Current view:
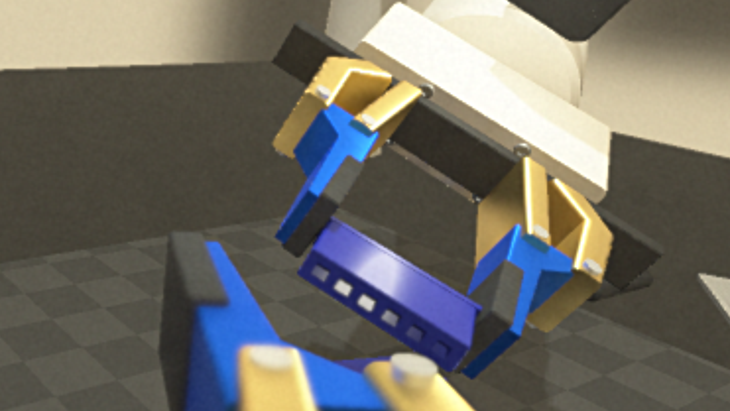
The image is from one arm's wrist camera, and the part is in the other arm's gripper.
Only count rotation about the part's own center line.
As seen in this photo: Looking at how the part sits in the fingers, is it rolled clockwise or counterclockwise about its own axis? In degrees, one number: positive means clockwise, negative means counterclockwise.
-4
